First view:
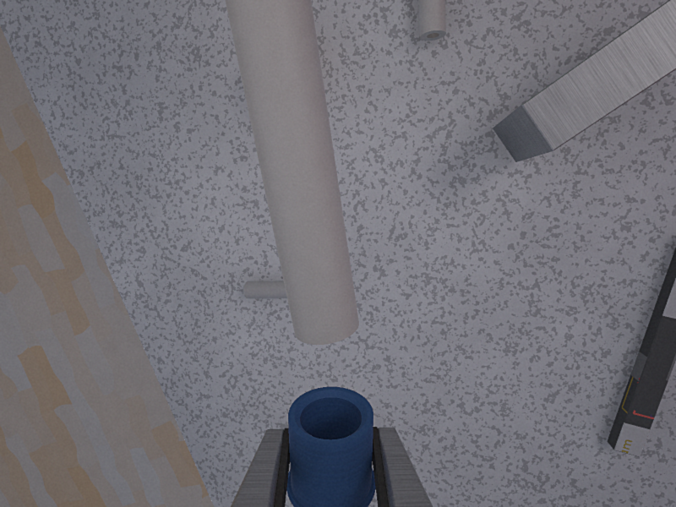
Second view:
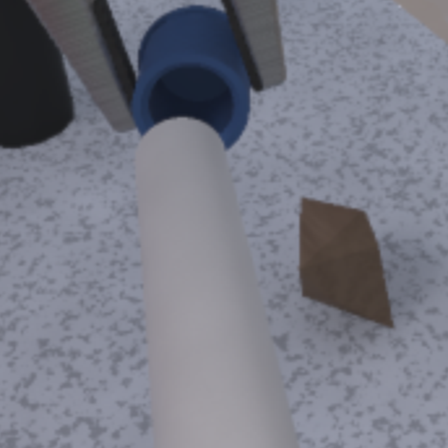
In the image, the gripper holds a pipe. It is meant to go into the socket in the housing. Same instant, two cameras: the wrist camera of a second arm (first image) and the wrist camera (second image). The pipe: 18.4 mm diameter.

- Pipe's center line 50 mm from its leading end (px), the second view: (199,282)
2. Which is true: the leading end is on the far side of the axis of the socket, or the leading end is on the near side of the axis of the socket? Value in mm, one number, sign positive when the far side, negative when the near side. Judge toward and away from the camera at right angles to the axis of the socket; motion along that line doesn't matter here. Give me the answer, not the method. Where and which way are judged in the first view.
-2.9
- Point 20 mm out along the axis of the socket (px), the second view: (184,148)
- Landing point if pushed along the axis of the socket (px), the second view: (190,96)
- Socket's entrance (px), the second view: (190,108)
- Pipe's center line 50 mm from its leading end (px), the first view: (294,145)
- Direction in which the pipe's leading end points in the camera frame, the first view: [0.15, 0.94, 0.32]
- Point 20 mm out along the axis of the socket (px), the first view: (330,356)
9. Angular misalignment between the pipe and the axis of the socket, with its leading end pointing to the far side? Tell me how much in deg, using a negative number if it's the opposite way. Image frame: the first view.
1
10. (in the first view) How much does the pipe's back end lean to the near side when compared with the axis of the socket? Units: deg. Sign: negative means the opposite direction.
1
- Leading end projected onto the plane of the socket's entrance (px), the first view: (327,419)
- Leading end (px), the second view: (180,160)
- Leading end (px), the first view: (326,326)
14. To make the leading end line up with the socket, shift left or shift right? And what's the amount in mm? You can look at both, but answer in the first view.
Right, 1.0 mm
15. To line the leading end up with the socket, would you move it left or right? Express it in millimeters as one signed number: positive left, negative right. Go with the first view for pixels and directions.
-1.0
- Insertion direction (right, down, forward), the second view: [-0.03, -0.34, 0.94]
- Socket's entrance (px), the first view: (330,412)
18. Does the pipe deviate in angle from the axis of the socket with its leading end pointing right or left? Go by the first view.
Right
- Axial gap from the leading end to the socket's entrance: 31.2 mm
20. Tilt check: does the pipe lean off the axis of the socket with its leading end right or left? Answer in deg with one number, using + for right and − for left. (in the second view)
-7
